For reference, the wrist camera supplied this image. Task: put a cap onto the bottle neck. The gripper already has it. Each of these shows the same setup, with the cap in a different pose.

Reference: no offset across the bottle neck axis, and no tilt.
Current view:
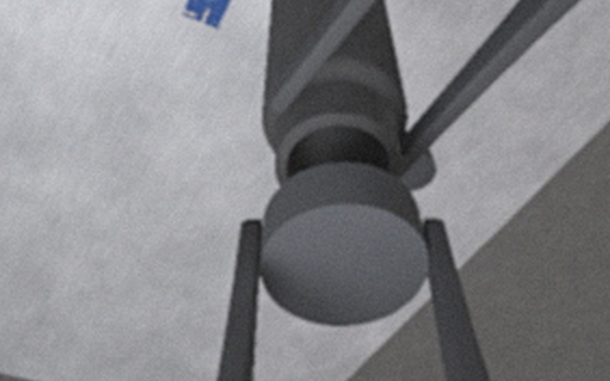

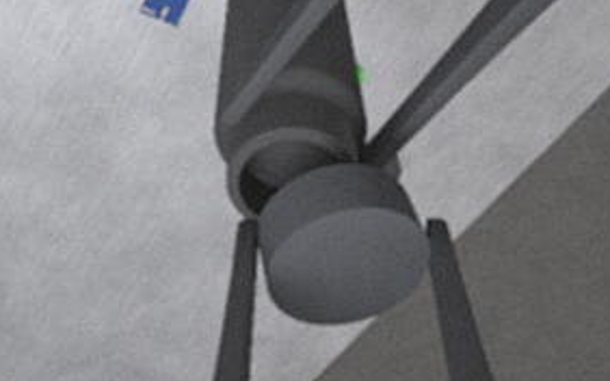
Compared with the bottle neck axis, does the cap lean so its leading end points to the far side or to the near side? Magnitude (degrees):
Near side, 3°
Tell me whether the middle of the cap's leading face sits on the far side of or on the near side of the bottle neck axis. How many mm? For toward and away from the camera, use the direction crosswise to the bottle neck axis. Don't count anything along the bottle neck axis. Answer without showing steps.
Far side, 3 mm
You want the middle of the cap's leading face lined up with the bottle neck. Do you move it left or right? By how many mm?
Left, 9 mm
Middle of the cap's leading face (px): (335, 225)
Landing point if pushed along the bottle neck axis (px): (331, 190)

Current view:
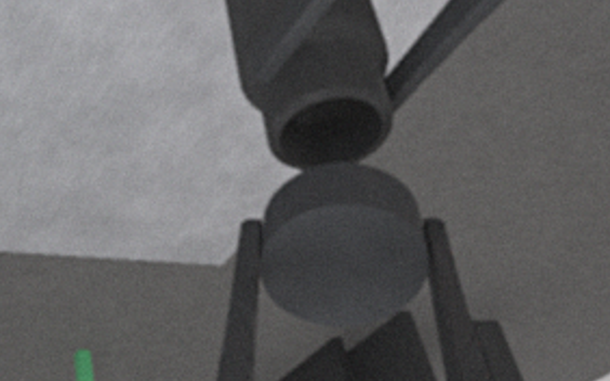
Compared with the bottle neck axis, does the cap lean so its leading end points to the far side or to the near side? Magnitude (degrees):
Far side, 18°
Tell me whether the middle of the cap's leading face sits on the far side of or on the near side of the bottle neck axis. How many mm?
0 mm
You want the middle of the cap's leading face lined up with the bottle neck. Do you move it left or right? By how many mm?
Right, 3 mm
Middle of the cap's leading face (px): (341, 225)
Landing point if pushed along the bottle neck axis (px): (319, 138)

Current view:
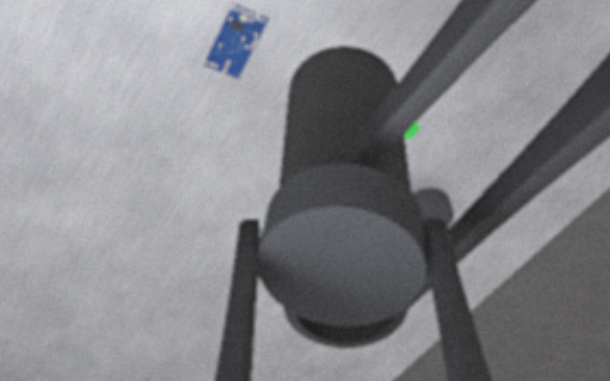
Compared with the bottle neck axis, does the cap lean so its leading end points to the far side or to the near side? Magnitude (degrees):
Near side, 1°
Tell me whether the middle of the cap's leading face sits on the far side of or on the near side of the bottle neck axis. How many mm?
Near side, 31 mm
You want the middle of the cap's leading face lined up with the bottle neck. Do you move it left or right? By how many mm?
0 mm
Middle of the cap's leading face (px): (344, 225)
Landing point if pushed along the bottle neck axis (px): (344, 220)

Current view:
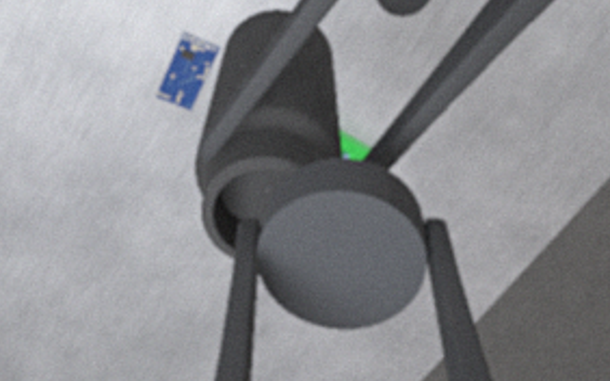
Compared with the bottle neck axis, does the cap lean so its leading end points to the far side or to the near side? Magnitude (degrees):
0°
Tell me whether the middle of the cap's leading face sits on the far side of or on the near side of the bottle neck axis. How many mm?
Near side, 5 mm
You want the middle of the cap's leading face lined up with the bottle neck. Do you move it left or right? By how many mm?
Left, 19 mm
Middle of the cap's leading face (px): (344, 227)
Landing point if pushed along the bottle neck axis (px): (342, 199)

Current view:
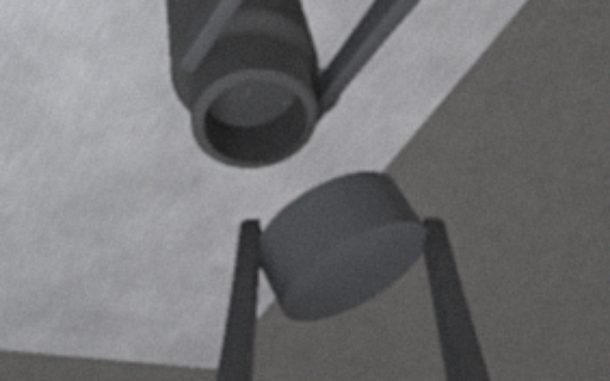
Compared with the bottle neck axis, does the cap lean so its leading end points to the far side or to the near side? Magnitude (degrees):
Near side, 14°
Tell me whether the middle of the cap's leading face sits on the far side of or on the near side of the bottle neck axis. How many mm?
Far side, 6 mm
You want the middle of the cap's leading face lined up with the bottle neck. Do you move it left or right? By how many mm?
Left, 12 mm
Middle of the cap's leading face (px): (327, 223)
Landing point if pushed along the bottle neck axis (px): (304, 132)

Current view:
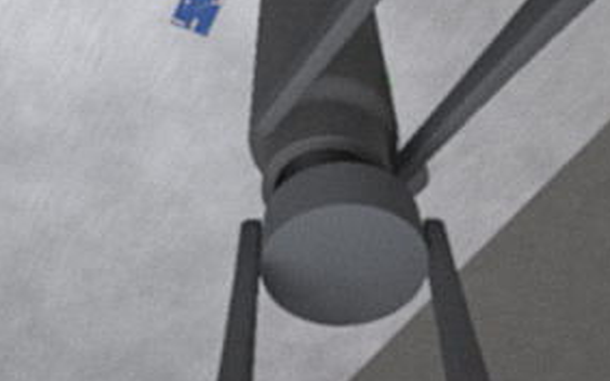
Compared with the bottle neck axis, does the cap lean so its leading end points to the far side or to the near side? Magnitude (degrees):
0°
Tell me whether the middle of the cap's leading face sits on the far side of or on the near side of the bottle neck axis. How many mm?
0 mm
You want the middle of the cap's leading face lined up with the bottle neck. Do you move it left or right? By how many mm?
Left, 3 mm
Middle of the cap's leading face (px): (341, 225)
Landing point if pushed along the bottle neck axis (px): (338, 190)

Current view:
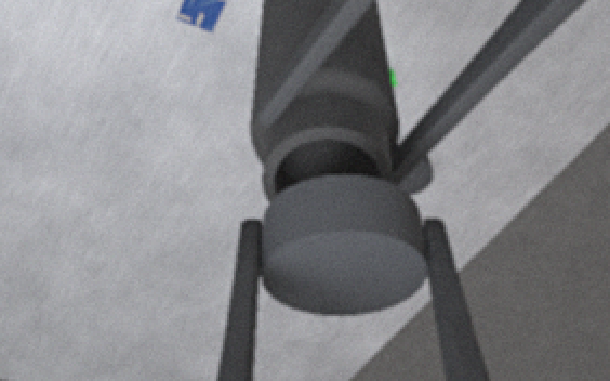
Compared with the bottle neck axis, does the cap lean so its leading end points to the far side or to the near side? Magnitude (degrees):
Near side, 15°
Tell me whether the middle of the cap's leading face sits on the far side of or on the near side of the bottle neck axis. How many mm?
Near side, 1 mm
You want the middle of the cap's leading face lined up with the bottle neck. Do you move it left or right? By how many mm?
Left, 3 mm
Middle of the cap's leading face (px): (341, 222)
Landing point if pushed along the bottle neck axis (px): (339, 180)
